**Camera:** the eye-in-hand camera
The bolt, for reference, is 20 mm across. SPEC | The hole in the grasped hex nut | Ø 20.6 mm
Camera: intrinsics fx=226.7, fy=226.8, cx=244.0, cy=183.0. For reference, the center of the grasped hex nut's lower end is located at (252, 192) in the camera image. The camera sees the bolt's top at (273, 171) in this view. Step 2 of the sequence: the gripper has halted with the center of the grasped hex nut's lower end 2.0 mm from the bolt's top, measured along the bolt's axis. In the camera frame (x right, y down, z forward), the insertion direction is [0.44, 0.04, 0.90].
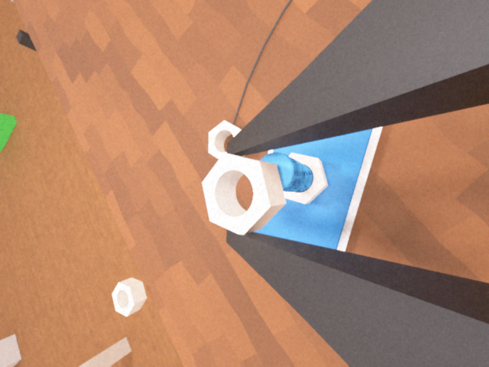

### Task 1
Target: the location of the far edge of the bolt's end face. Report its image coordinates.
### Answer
(257, 169)
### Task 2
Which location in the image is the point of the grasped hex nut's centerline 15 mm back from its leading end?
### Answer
(235, 193)
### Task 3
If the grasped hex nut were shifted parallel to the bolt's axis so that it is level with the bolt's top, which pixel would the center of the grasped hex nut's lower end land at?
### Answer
(254, 192)
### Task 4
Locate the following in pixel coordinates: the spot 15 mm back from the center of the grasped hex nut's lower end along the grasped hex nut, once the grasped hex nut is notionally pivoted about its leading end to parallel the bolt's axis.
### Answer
(238, 191)
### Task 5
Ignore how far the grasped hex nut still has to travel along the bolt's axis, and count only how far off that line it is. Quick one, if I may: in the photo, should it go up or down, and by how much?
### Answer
Up, 11 mm
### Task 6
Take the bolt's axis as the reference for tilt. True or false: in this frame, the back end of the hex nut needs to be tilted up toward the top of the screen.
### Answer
True
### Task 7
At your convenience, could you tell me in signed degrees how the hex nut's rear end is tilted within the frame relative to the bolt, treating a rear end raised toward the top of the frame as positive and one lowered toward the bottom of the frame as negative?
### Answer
-3°
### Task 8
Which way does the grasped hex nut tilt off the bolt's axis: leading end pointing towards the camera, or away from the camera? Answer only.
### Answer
towards
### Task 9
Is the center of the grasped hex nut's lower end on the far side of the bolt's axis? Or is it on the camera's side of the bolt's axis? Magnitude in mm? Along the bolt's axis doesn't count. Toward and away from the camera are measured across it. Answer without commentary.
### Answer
far side, 9 mm
